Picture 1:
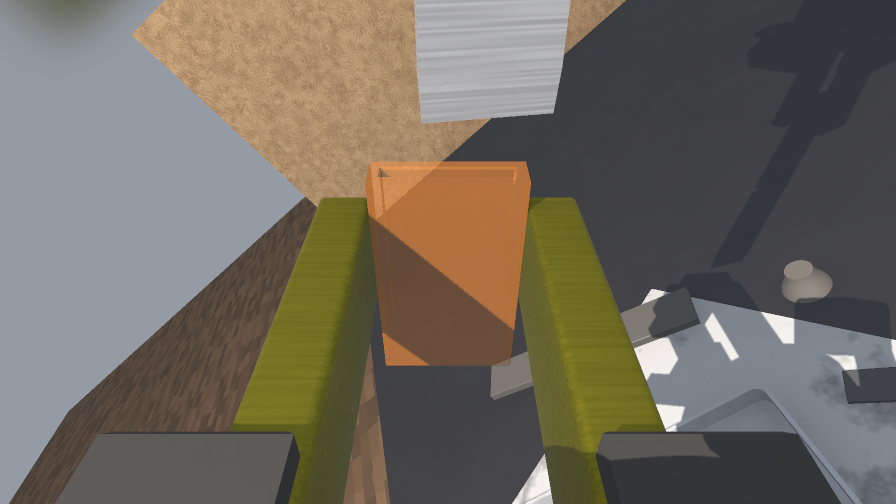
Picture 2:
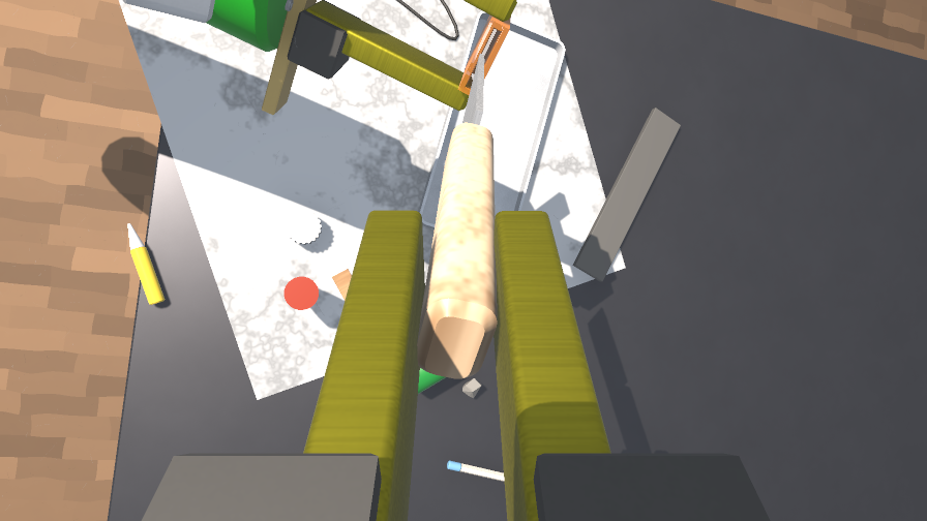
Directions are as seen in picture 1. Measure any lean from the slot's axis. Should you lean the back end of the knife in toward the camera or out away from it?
toward

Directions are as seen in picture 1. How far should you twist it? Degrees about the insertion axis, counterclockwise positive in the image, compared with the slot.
-12

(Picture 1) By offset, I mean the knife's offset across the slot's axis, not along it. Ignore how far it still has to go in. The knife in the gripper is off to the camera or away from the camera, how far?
Away from the camera, 0.6 mm.

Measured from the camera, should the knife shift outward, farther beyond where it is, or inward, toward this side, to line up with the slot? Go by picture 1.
Inward

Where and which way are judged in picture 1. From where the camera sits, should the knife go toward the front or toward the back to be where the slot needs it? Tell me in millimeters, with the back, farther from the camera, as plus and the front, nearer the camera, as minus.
-0.6 mm

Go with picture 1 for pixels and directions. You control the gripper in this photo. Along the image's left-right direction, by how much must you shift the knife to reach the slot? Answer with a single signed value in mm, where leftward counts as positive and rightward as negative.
+7.0 mm

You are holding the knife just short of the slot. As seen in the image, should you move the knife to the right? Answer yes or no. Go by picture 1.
No

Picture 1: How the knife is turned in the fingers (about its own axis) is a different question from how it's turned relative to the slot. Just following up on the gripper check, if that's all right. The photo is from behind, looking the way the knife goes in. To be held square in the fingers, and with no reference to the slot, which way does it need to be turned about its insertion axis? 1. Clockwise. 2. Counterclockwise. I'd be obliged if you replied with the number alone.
2

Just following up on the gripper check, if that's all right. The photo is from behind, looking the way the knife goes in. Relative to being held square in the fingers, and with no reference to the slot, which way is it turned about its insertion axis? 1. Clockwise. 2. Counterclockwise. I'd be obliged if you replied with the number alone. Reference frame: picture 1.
1
